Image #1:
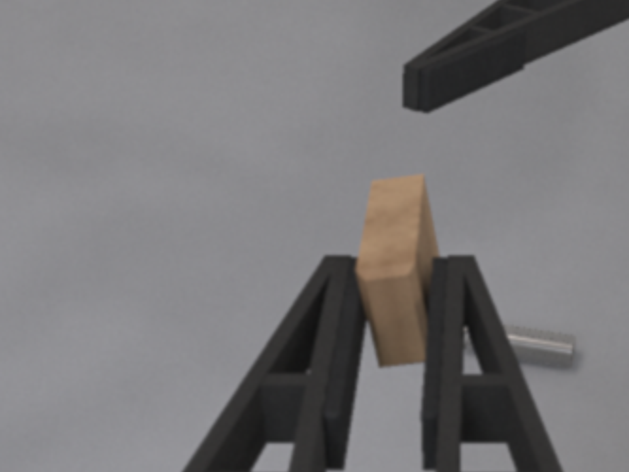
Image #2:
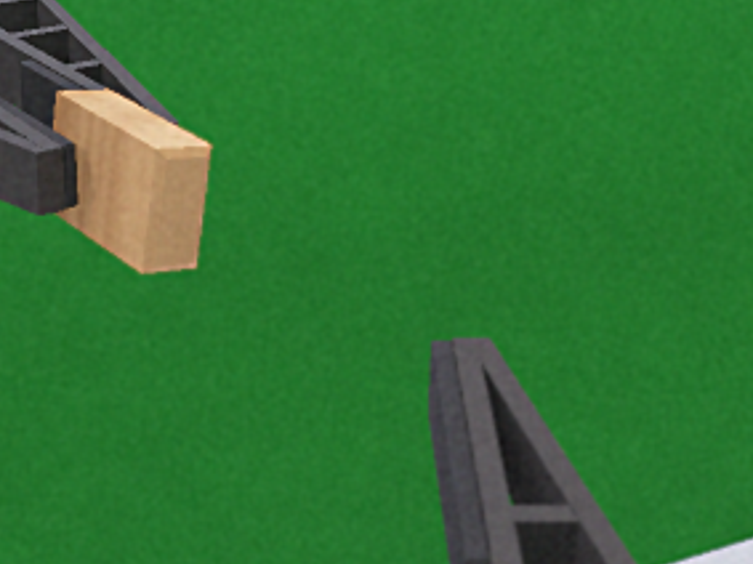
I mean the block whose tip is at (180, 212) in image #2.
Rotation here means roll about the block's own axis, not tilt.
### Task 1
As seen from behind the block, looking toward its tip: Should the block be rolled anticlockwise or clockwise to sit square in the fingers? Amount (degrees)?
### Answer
Clockwise, 9°

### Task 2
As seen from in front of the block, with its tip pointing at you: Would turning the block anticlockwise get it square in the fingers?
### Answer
Yes

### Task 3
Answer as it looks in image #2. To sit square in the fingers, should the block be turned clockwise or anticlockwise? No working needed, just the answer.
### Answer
Anticlockwise
